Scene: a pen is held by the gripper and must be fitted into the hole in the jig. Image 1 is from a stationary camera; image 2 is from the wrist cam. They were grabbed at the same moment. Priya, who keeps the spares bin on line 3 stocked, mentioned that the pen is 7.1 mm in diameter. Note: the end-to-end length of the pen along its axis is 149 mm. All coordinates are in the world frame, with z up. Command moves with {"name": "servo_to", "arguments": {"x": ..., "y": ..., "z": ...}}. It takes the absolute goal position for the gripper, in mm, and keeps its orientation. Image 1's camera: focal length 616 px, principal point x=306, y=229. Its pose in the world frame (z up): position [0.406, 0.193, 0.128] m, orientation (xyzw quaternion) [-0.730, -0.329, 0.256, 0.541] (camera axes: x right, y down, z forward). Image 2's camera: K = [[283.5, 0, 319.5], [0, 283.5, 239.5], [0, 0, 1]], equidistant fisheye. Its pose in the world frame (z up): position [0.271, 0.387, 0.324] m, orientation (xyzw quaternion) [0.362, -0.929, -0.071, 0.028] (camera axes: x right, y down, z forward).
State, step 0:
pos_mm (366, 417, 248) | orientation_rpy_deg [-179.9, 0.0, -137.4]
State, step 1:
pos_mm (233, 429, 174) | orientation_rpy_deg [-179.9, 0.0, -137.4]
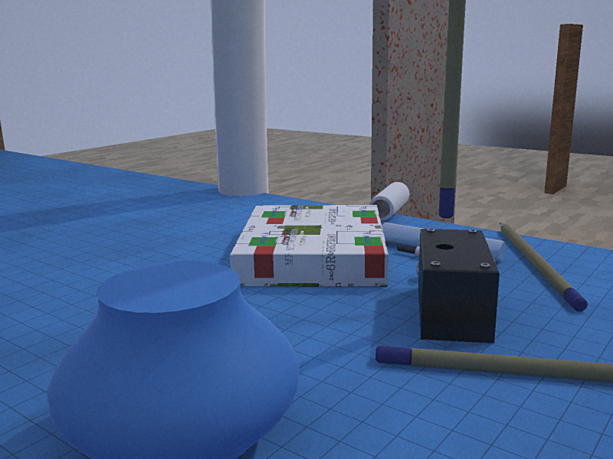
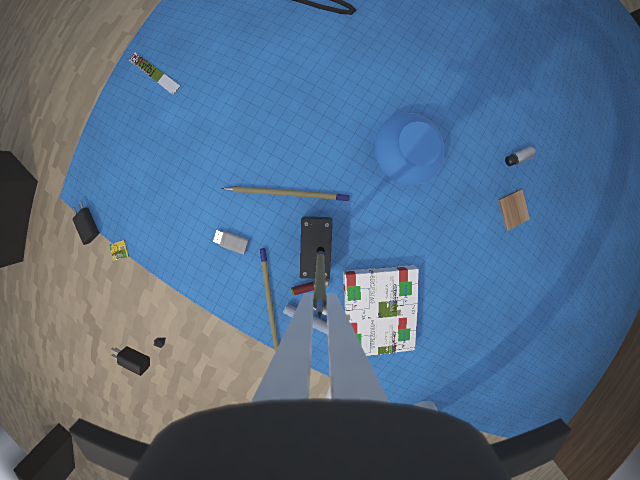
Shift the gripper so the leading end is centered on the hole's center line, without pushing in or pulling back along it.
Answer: {"name": "servo_to", "arguments": {"x": 233, "y": 429, "z": 174}}
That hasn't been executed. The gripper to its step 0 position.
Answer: {"name": "servo_to", "arguments": {"x": 366, "y": 417, "z": 248}}
